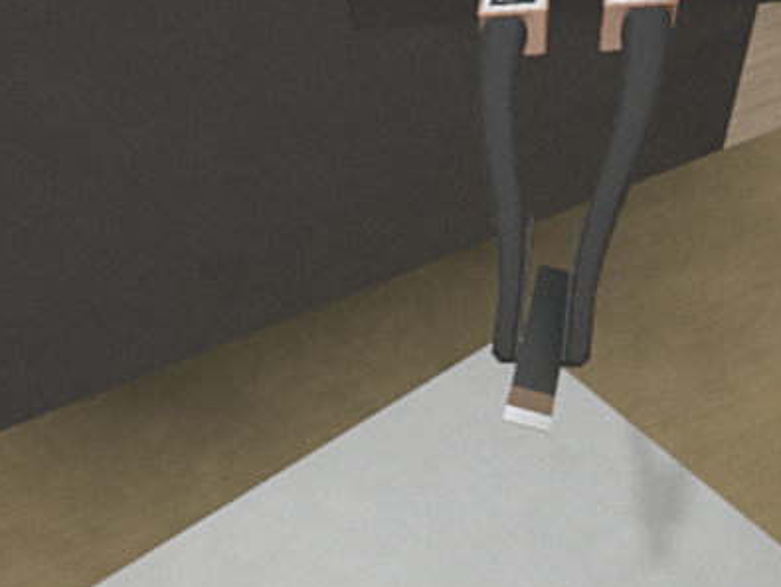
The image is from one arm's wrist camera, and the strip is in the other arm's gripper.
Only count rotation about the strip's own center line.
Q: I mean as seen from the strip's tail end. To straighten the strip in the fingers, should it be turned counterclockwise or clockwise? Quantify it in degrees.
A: 13° clockwise
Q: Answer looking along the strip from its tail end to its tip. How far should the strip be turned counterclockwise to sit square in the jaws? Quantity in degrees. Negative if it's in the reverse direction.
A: -13
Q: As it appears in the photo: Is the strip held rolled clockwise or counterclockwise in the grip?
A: clockwise
